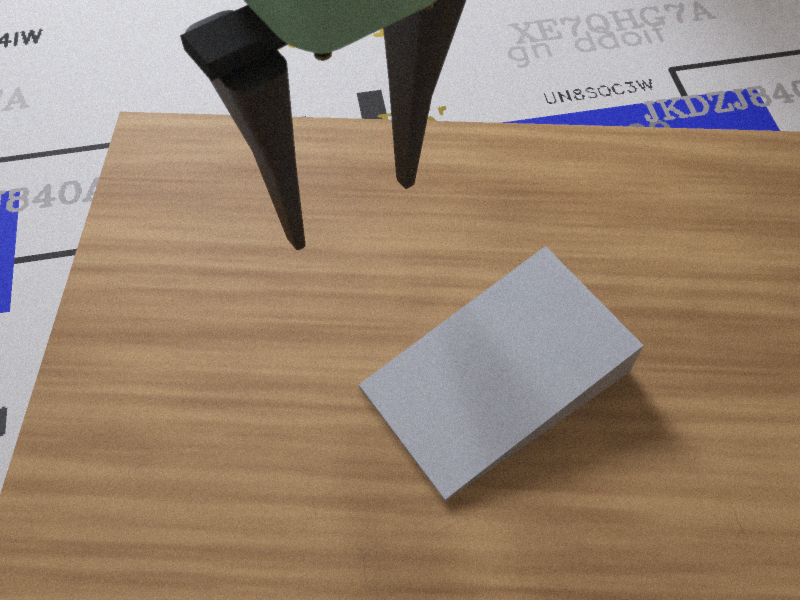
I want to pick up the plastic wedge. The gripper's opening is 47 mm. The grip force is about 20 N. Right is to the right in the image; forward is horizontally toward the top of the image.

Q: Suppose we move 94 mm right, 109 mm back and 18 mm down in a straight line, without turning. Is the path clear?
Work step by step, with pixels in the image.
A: Path of the gripper's tip: (352, 212) to (622, 498)
Height above the table: 47 mm to 29 mm
Nothing is in the way.
Answer: Yes.
